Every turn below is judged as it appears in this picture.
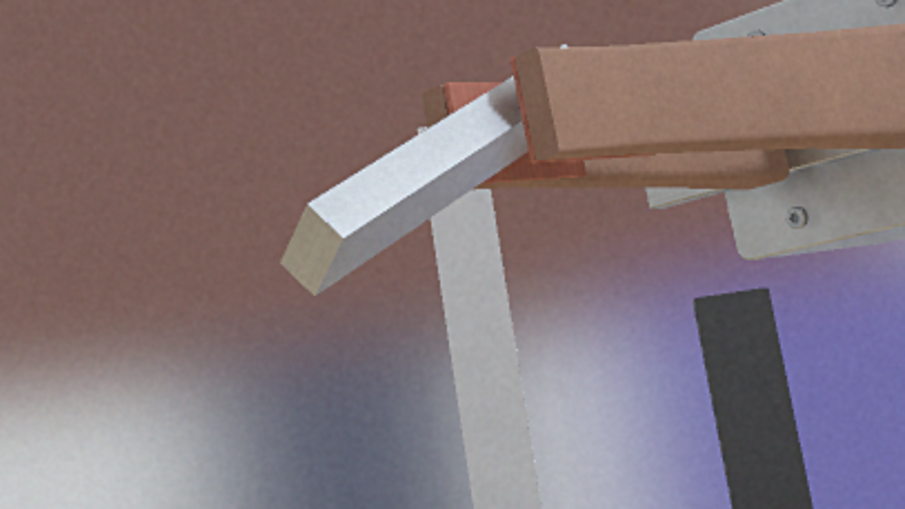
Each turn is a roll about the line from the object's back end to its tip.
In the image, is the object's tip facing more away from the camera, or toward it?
Toward

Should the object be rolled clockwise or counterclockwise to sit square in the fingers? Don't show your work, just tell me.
Clockwise
